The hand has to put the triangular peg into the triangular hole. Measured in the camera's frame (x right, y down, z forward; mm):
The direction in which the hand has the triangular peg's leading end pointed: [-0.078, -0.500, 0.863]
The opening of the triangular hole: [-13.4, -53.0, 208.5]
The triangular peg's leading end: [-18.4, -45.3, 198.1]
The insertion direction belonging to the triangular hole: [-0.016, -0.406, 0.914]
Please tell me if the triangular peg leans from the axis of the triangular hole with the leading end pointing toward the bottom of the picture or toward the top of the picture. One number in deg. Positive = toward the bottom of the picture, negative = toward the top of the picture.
-6

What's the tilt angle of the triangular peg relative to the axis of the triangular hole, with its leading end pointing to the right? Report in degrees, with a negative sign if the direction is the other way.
-4

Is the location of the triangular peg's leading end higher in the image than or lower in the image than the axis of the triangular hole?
Lower

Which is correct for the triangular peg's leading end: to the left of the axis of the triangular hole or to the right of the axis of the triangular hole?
Left
